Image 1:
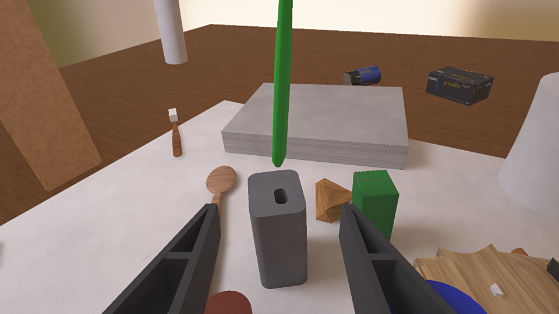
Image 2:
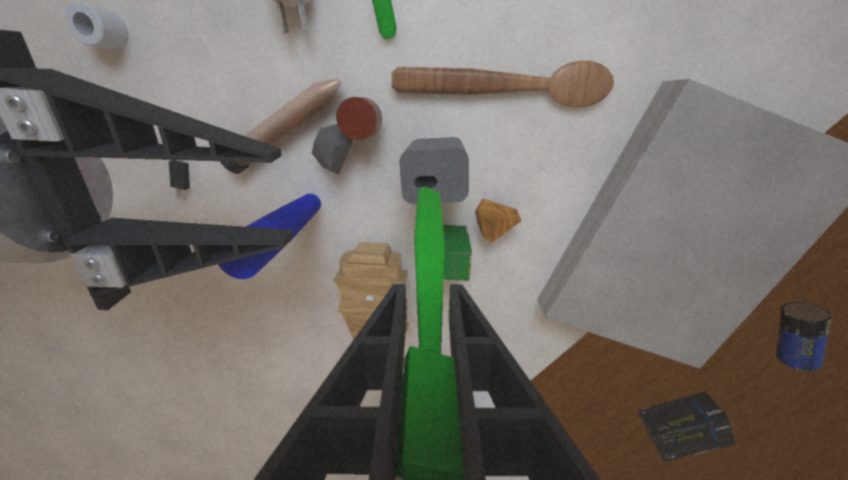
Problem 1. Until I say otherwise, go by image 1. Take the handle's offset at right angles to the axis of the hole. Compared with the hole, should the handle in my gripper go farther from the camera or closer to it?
It should go closer to the camera.
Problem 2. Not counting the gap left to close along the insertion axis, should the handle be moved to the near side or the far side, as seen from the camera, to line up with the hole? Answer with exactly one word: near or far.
near
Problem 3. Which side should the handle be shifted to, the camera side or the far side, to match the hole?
The camera side, 3 mm.
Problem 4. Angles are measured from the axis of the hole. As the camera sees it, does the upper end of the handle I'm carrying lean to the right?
Yes
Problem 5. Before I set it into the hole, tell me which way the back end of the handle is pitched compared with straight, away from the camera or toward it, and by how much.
Away from the camera by 3°
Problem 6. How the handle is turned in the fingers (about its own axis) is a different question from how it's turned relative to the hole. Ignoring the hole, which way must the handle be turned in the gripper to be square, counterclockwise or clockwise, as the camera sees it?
It must be turned counterclockwise in the gripper.
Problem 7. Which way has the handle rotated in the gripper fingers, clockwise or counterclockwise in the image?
Clockwise
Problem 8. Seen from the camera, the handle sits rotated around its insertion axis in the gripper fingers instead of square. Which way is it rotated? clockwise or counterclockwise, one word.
clockwise
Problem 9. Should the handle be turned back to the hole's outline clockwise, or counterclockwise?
counterclockwise
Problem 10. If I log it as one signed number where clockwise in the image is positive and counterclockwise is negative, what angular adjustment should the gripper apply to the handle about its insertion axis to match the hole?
-23°
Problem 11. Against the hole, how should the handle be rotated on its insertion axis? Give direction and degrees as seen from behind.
Anticlockwise 23°
